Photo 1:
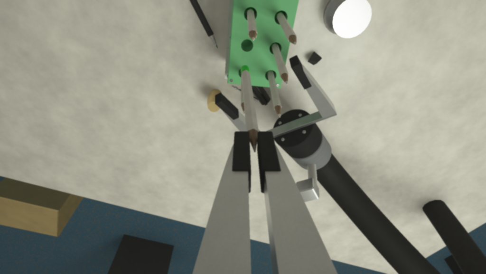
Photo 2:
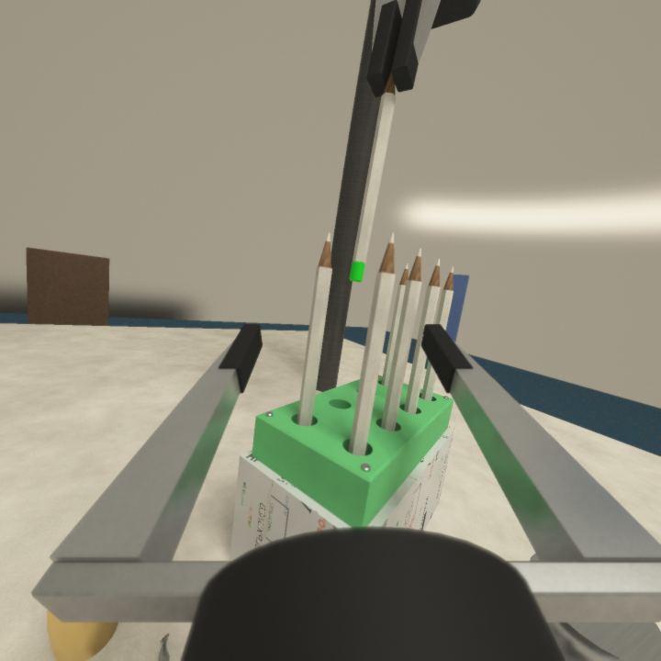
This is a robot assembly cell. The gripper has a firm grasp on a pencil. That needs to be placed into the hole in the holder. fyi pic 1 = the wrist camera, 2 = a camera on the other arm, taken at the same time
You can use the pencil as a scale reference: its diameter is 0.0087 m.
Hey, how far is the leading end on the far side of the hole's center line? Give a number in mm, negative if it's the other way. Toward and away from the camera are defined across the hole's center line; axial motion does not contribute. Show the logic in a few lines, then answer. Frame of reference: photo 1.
Photo 1: leading end at (244, 68), hole at (247, 45)
Photo 2: leading end at (355, 281), hole at (340, 403)
Let g be the gap along the axis, d the offset away from photo 1's camera, and s the offset to the right in photo 1
s ≈ -3.3 mm
In photo 1 it looks 22.0 mm out along the axis: 0.29 g + 0.96 d + 0.02 s = 22.0
In photo 2 it looks 79.8 mm out along the axis: 0.92 g - 0.36 d - 0.16 s = 79.8
Solving: g = 85.1 mm, d = -2.7 mm
=> -2.7
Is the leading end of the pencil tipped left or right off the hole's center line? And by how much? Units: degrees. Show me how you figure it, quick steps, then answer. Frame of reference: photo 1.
Leading end at (244, 68)
50 mm back along its center line: (247, 92)
If it were straight, that would be at (245, 91)
The difference has a component of 2.4 px right
At about 1.17 px/mm, that's 2.4 / 1.17 = 2.1 mm
Its tail end leans asin(2.1 / 50) = 2° that way, so its leading end points left
=> Left, 2 degrees
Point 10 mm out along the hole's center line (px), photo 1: (247, 48)
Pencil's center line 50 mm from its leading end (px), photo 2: (369, 202)
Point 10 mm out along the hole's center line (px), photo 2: (342, 390)
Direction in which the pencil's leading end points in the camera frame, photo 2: [-0.16, 0.97, 0.19]
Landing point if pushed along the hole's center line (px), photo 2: (337, 401)
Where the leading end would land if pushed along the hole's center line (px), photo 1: (244, 43)
